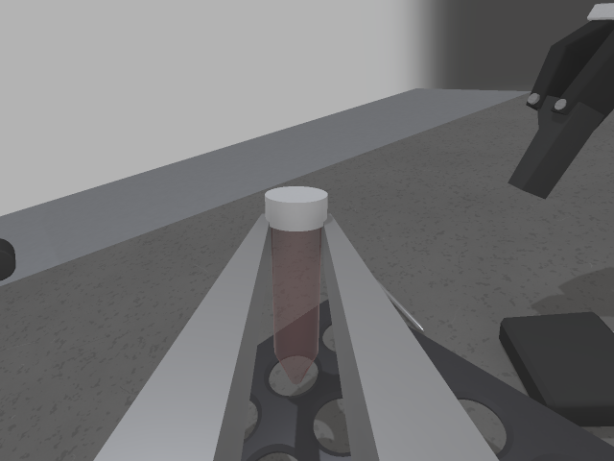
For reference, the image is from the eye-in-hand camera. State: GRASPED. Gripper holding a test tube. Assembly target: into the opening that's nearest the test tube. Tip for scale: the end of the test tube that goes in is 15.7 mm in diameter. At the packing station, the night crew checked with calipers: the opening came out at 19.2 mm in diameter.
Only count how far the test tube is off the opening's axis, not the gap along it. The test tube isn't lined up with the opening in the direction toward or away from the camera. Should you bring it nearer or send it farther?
Farther

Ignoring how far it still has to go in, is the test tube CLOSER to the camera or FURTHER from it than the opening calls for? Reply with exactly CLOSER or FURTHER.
CLOSER

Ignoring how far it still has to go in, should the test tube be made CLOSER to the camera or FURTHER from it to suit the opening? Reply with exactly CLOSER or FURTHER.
FURTHER

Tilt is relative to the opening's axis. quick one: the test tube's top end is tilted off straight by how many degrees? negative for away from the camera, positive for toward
-5.0°

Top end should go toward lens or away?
toward

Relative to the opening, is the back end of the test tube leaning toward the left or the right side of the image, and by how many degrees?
Toward the right side, 11.6 degrees
